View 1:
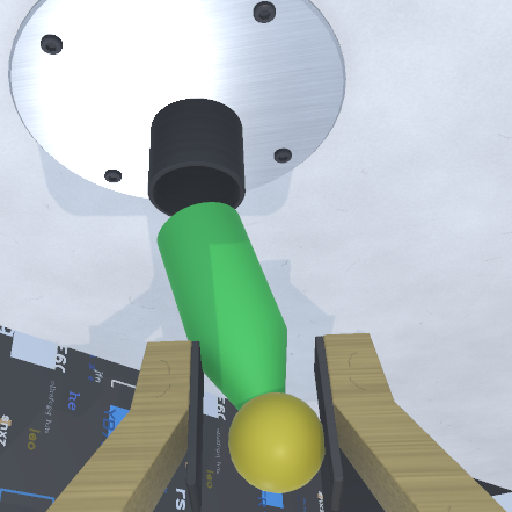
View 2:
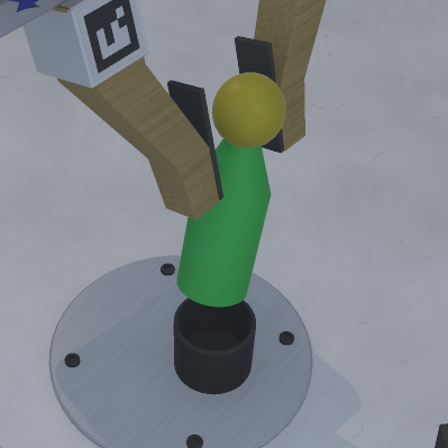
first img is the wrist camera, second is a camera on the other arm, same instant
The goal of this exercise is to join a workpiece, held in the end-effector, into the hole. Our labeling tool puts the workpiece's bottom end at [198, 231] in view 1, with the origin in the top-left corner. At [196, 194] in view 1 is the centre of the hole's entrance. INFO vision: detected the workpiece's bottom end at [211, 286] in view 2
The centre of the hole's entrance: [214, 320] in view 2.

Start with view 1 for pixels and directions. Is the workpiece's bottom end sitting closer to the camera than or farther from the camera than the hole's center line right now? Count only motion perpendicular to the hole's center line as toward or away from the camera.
Closer
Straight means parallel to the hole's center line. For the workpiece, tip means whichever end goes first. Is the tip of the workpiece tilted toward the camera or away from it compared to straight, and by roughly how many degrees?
Away from the camera, 5°
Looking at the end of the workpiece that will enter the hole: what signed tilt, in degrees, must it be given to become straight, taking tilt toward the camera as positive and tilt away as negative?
5°
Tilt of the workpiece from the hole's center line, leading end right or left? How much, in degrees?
16° left
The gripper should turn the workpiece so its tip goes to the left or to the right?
So the tip goes to the right.
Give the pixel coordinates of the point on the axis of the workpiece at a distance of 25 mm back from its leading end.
[230, 315]
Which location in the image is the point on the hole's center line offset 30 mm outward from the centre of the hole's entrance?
[196, 297]
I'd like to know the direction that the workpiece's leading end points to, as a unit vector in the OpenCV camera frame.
[-0.28, -0.76, 0.59]
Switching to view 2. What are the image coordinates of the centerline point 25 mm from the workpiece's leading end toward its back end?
[227, 212]
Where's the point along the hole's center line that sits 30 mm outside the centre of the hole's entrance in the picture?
[218, 253]
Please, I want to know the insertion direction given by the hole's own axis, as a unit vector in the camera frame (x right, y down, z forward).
[0.02, 0.62, 0.78]
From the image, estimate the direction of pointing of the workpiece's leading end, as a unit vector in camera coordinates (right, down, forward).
[-0.13, 0.79, 0.60]
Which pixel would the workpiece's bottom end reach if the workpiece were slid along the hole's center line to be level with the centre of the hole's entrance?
[210, 314]
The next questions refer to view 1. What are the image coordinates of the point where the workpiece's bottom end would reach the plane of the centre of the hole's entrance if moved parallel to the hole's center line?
[198, 187]
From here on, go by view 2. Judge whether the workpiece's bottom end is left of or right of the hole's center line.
Left
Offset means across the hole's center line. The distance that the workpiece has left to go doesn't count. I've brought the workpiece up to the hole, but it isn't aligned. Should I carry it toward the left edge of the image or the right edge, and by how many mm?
The right edge, 1 mm
